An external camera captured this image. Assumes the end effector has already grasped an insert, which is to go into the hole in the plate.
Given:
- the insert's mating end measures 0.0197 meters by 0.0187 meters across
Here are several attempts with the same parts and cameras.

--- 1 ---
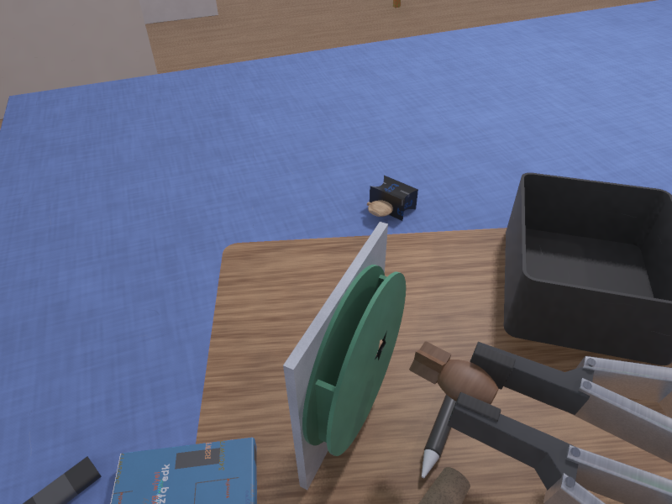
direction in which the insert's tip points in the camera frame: [-0.81, -0.37, 0.46]

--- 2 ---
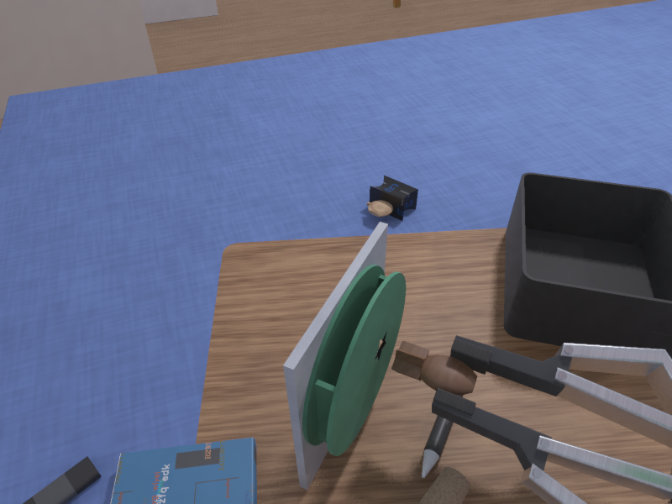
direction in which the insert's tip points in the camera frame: [-0.90, -0.26, 0.36]

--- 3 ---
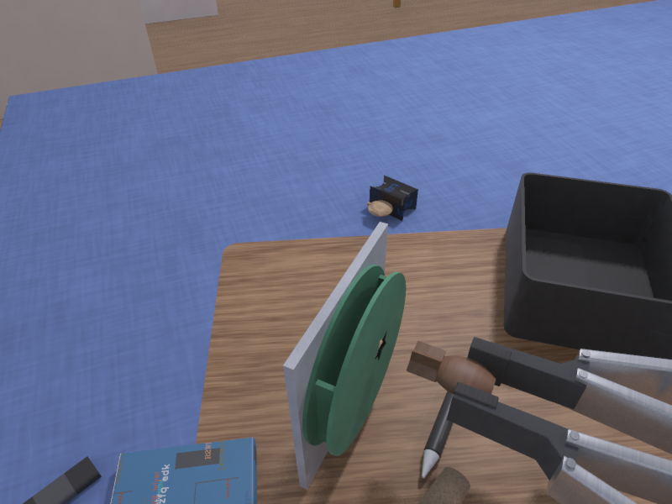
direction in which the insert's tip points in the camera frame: [-0.90, -0.29, 0.33]

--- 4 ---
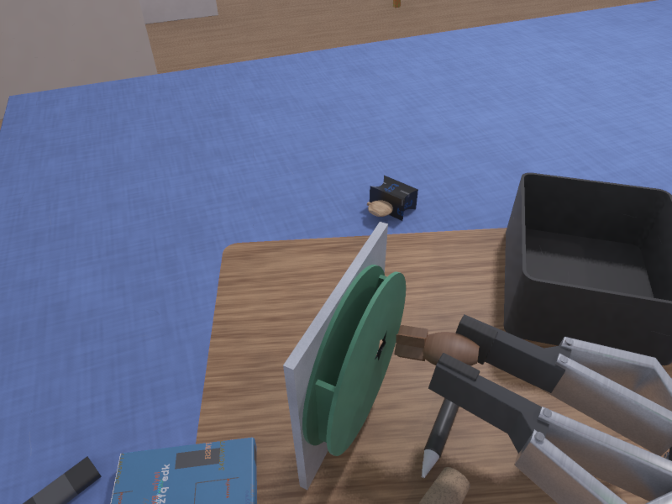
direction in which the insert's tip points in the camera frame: [-0.95, -0.10, 0.31]

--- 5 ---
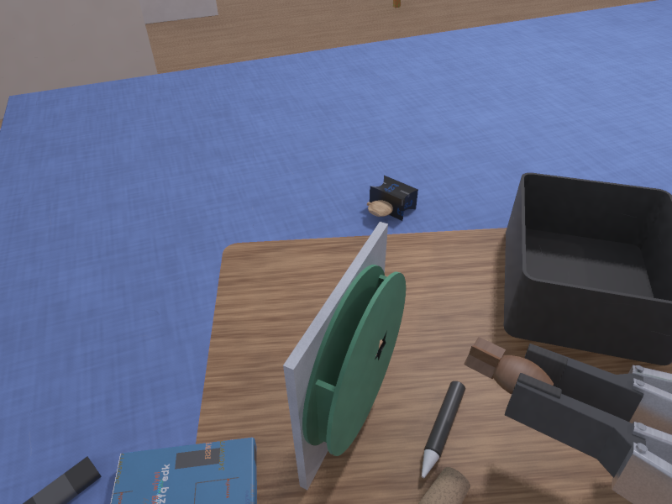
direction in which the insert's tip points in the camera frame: [-0.82, -0.38, 0.43]
